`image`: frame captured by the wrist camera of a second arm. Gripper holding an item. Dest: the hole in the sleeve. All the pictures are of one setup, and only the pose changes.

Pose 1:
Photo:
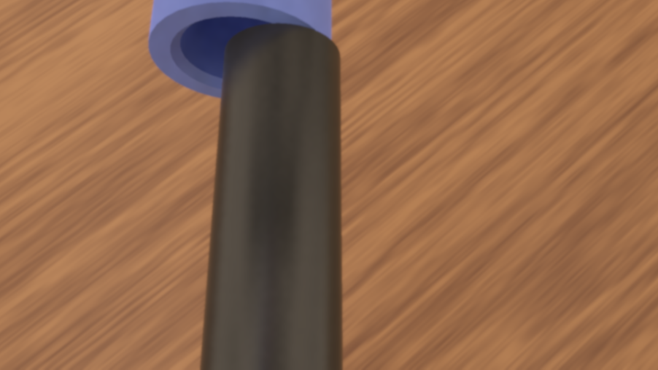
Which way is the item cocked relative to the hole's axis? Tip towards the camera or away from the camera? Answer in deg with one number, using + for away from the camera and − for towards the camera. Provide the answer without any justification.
0
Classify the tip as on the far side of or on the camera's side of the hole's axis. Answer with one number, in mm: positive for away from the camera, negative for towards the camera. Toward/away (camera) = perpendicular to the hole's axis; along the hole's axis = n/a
-1.3
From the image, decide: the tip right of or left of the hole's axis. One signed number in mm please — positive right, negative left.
5.4
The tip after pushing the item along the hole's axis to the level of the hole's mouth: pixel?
[282, 56]
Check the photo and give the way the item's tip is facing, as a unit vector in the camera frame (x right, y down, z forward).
[0.00, -0.93, 0.36]

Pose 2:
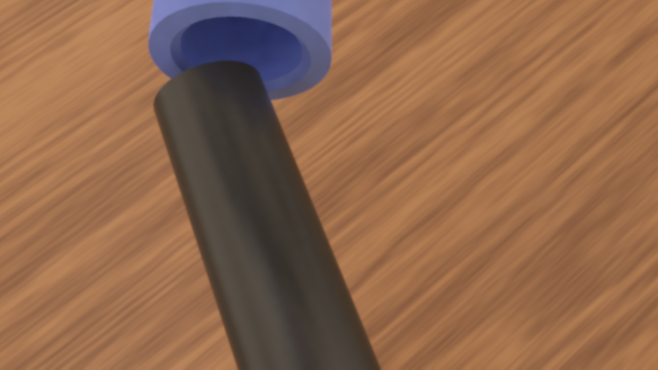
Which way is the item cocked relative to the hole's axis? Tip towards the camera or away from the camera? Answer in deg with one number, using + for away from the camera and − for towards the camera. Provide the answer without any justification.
5
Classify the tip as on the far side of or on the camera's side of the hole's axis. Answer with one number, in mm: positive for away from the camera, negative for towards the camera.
5.0
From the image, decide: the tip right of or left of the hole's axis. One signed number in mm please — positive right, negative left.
-4.0
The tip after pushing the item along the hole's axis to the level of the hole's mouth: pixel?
[211, 74]
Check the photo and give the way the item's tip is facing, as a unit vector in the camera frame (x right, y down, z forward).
[-0.37, -0.86, 0.35]

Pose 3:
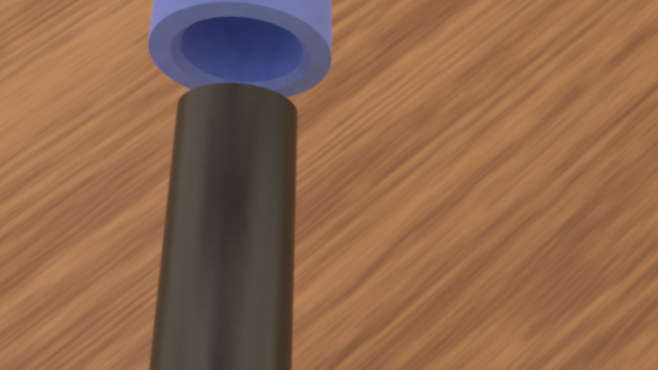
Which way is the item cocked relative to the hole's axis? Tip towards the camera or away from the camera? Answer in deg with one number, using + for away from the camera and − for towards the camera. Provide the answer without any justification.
0
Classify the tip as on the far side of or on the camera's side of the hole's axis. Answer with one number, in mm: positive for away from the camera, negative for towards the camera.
0.0
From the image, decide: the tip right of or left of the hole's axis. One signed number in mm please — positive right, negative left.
0.0
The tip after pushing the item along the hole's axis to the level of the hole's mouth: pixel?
[241, 58]
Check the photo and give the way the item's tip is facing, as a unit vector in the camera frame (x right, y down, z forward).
[0.00, -0.93, 0.36]
